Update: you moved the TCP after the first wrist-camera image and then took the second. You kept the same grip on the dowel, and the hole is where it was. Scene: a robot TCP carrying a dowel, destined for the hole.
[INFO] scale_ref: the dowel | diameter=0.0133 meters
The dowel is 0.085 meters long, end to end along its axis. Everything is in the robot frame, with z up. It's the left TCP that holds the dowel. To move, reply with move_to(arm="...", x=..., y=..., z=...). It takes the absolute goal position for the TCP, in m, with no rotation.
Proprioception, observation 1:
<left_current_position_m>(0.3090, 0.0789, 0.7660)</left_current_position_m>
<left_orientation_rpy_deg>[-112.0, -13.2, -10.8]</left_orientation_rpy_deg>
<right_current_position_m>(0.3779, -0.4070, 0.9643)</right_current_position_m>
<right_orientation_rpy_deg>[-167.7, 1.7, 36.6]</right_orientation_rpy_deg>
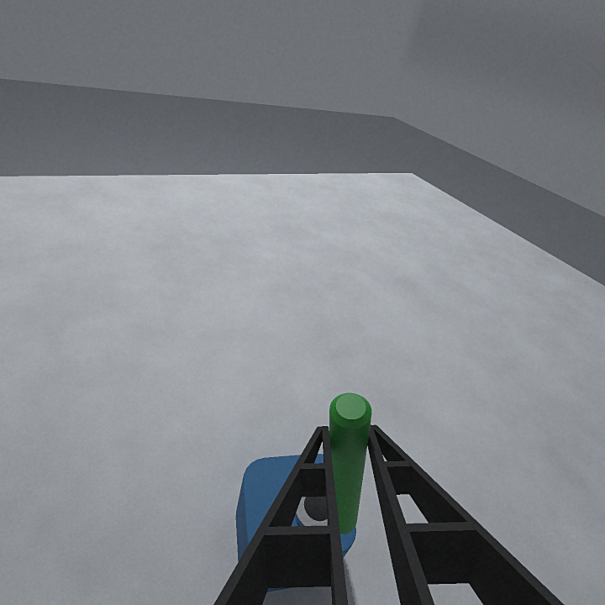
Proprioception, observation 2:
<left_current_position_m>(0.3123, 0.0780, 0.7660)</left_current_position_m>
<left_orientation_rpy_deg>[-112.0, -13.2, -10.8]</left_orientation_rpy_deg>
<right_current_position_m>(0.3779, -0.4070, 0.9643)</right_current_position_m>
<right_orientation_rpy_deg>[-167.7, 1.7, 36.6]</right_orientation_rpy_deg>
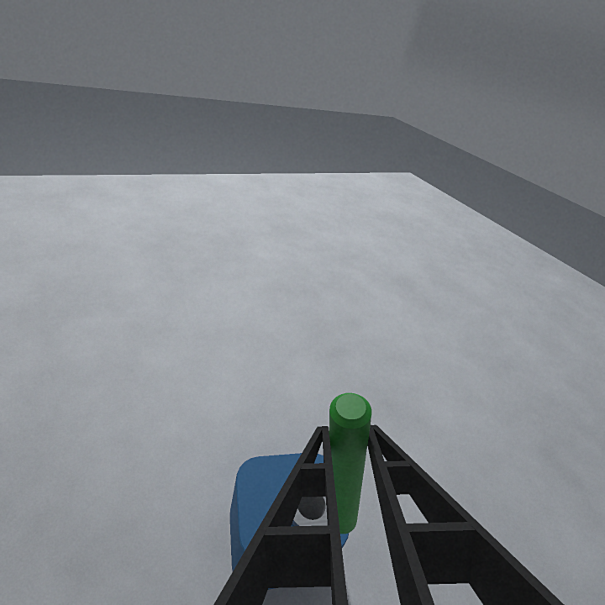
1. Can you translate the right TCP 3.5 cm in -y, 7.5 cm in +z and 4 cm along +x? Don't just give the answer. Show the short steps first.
Now at (0.3779, -0.4070, 0.9643)
Move by (0.0400, -0.0350, 0.0750)
x: 0.3779 + 0.0400 = 0.4179
y: -0.4070 - 0.0350 = -0.4420
z: 0.9643 + 0.0750 = 1.0393
Final answer: move_to(arm="right", x=0.4179, y=-0.4420, z=1.0393)
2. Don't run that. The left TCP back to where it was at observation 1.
move_to(arm="left", x=0.3090, y=0.0789, z=0.7660)
